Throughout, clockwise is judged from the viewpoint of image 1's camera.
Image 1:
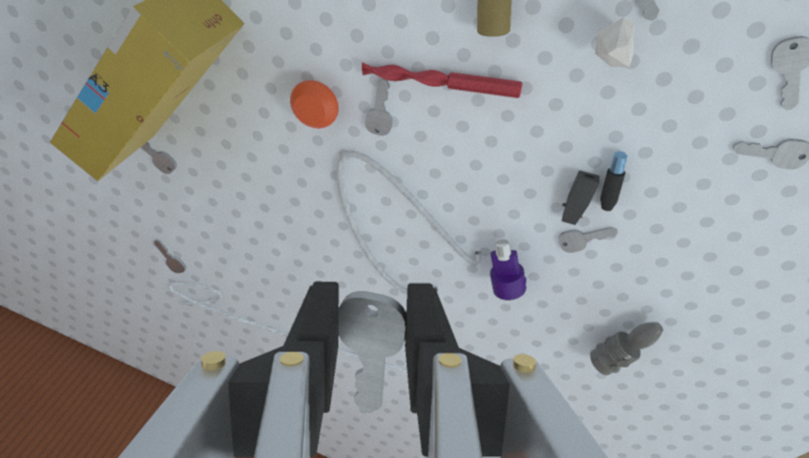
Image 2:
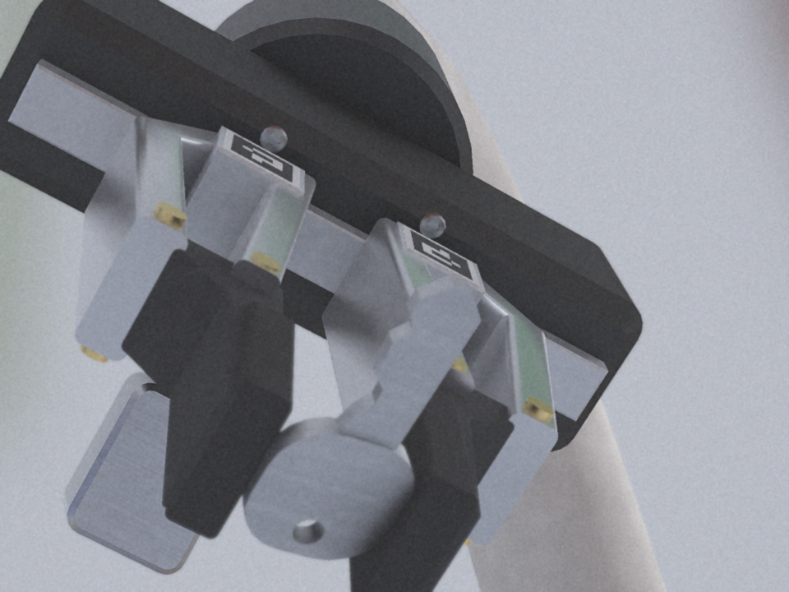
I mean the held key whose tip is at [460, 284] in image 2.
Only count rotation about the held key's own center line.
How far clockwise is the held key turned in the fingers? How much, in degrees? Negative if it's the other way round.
15.6
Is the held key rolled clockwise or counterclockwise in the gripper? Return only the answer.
clockwise
